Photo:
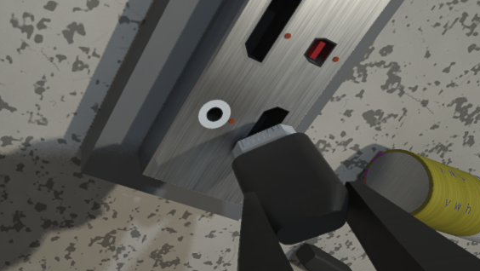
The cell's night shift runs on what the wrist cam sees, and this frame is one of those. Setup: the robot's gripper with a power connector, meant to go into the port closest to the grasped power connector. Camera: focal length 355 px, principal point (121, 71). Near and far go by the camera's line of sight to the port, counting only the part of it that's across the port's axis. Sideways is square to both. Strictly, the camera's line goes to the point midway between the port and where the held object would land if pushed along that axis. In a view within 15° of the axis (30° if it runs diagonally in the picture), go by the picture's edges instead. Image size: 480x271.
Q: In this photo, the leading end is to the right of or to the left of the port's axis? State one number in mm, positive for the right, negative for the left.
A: -1.7
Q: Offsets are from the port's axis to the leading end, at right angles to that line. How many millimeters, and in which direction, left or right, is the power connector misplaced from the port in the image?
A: 1.7 mm, left
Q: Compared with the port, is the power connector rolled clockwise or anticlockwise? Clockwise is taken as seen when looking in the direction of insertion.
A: Clockwise
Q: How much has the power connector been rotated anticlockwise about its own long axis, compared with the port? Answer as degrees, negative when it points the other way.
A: -35
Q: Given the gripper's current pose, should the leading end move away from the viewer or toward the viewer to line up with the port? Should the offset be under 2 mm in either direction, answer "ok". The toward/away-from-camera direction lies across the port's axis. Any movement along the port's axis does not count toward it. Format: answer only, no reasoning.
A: ok
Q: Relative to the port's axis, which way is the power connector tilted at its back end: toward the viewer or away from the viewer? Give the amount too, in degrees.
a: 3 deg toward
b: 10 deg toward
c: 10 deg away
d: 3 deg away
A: d
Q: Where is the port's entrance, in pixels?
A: (261, 132)
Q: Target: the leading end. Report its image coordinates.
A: (261, 140)
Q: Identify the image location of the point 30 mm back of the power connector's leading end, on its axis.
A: (299, 206)
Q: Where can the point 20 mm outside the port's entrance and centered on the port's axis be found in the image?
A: (289, 166)
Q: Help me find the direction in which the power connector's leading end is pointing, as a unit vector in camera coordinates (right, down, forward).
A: [-0.04, -0.51, 0.86]
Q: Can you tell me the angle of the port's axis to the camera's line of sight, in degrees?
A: 42 deg
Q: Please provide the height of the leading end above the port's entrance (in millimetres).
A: 2.0 mm
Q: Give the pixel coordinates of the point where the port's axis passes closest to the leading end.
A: (264, 135)
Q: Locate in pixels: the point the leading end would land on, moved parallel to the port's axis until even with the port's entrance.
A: (259, 137)
